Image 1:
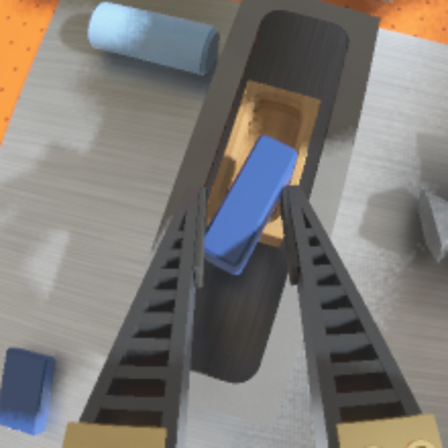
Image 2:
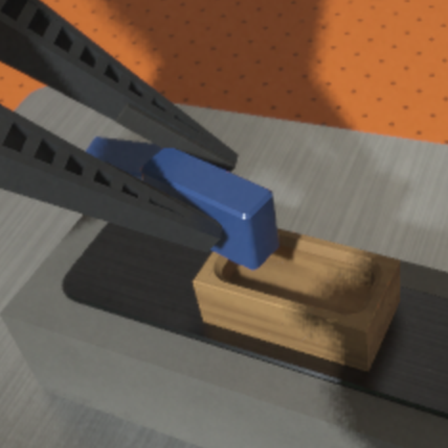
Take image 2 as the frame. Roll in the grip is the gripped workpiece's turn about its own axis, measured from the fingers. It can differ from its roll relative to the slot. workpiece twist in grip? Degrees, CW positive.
+29°
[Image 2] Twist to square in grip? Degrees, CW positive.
-29°
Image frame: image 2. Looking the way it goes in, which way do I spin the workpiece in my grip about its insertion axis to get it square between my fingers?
Counterclockwise
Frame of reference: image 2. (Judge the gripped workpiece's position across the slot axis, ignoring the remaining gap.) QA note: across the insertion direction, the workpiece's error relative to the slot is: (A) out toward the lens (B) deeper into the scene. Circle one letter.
B
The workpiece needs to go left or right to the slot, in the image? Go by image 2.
Right
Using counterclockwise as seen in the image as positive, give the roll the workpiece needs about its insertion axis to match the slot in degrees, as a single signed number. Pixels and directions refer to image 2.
11
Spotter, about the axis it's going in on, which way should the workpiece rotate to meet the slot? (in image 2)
Counterclockwise
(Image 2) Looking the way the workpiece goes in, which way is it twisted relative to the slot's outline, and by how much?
Clockwise, 11°
